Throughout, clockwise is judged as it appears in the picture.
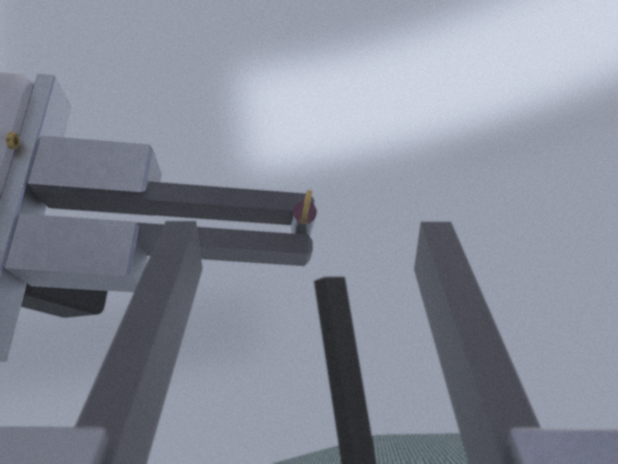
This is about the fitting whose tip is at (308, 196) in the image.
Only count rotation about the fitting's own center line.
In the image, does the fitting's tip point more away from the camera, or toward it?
toward

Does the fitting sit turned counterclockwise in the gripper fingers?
no
